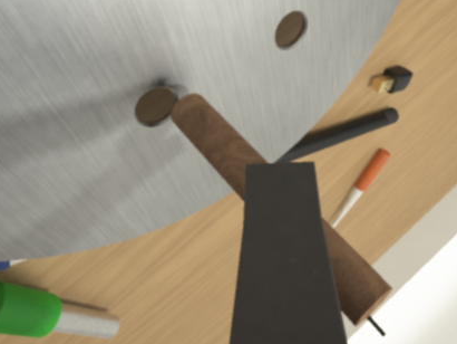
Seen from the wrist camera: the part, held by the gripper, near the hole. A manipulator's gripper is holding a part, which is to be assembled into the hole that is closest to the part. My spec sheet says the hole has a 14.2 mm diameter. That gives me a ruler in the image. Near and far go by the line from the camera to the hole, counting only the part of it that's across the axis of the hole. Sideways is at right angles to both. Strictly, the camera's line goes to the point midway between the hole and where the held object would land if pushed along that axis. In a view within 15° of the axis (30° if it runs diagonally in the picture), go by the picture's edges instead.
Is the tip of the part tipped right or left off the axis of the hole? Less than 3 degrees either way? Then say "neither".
neither
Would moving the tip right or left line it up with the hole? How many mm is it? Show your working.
Tip at [188, 109], hole at [157, 107]
Gap along the axis ≈ 7.5 mm
Pushed straight in, it lands at [177, 97]
Its miss has a component of 21.5 px right
Scale that way ≈ 3.05 px/mm
Offset = 21.5 / 3.05 = 7.0 mm
So: Left, 7.0 mm
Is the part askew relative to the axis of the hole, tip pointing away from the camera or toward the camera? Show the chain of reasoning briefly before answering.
If it were straight, the part would be seen about 45° from end-on
It's seen about 50° from end-on
Its rear end leans 50 - 45 = 5° away from the camera, so its tip points toward the camera
So: Toward
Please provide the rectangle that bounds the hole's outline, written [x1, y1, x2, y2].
[136, 88, 177, 125]
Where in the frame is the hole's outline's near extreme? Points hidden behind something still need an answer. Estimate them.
[145, 94]
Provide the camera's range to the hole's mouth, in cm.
14.6 cm
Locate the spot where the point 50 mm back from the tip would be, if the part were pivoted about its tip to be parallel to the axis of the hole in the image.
[281, 213]
